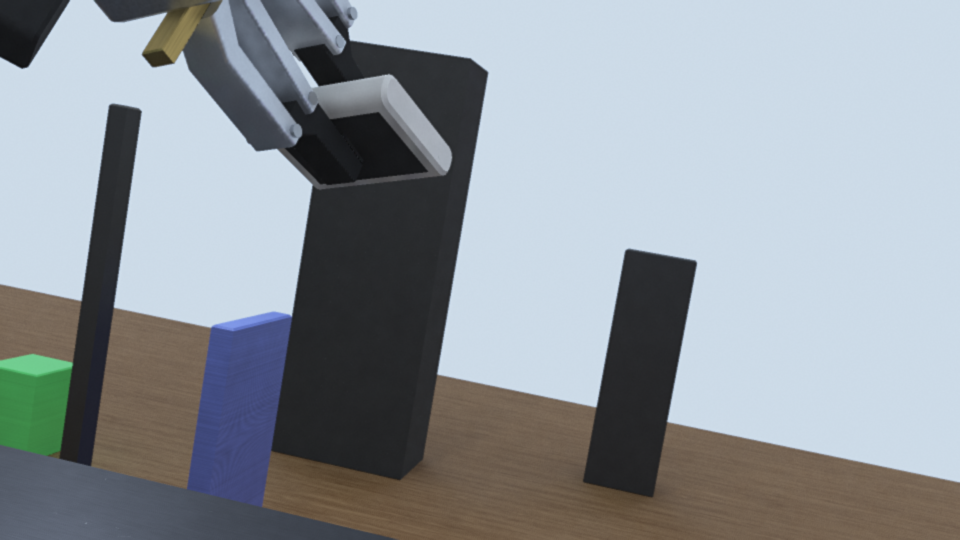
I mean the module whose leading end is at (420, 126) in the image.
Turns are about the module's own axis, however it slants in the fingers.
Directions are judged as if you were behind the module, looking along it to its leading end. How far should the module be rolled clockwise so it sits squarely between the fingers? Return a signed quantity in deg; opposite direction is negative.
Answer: -7.6

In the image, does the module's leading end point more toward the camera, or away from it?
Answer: Toward

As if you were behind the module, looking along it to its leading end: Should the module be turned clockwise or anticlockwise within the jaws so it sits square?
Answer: Anticlockwise
